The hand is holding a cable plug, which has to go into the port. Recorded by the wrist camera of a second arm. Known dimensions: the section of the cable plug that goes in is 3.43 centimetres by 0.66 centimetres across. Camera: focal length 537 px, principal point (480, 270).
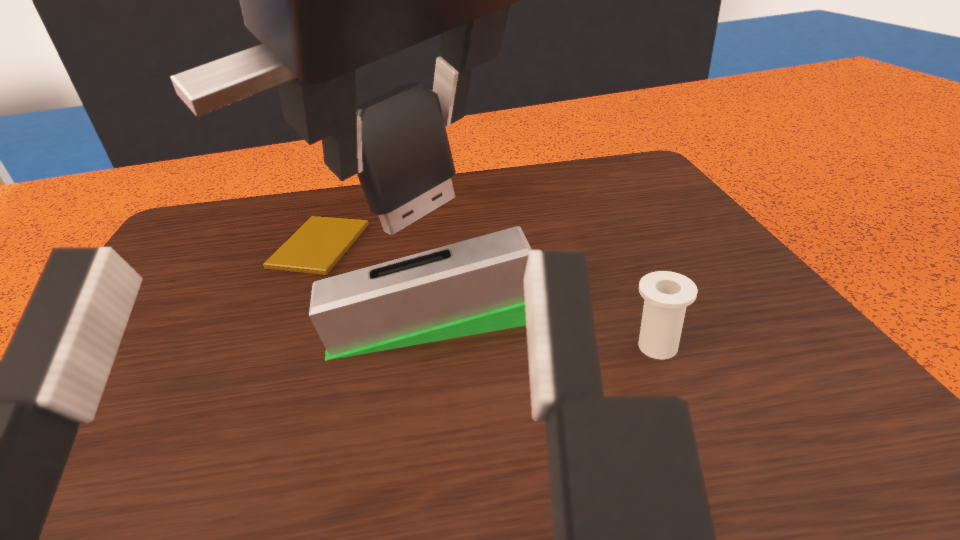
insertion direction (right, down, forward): [0.19, 0.79, 0.58]
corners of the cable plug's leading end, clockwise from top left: (382, 231), (447, 193), (457, 196), (391, 236)
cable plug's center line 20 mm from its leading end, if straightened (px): (407, 169)
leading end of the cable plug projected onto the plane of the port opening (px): (431, 248)
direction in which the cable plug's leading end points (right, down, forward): [0.18, 0.79, 0.58]

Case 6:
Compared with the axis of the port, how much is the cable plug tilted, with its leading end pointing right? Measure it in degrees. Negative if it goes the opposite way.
-1

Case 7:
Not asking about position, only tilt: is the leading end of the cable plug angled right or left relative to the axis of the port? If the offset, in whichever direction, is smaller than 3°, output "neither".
neither
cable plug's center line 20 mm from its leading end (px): (408, 169)
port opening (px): (410, 264)
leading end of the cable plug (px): (420, 213)

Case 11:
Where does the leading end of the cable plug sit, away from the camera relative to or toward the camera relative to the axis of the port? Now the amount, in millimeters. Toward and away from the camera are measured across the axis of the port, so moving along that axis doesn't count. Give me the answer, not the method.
6 mm away

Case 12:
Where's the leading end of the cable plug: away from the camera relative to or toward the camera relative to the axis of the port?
away
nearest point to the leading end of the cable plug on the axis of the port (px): (398, 228)

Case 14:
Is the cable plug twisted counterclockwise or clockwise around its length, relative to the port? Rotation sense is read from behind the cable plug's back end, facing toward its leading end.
counterclockwise
